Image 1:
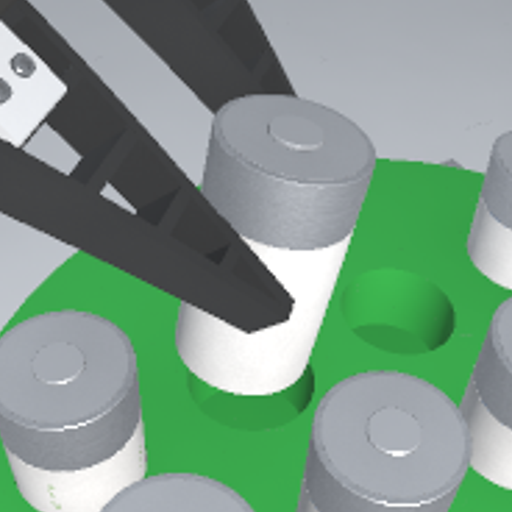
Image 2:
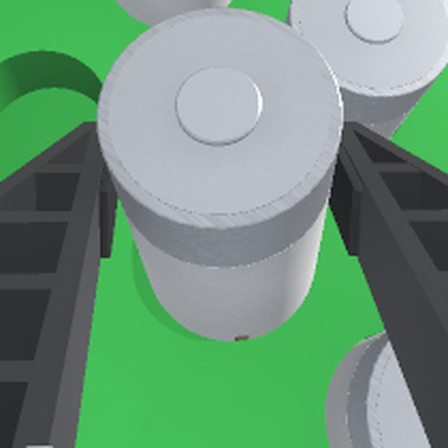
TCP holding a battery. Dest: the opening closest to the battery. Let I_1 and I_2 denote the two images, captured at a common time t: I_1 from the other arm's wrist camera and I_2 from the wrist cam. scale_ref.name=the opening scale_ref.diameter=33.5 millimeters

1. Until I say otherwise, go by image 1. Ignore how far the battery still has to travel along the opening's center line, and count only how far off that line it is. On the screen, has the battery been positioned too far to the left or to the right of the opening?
It has been positioned too far to the left.
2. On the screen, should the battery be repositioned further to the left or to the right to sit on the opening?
It should be repositioned further to the right.
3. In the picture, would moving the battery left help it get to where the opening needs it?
No
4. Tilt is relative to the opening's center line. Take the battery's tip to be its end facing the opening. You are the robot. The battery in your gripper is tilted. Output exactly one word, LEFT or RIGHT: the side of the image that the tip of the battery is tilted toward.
LEFT
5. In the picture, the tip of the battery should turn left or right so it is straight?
right
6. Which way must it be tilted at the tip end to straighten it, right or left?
right
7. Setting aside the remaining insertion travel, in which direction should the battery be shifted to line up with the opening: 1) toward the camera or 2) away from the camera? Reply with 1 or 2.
2
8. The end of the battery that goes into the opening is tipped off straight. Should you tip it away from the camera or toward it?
away
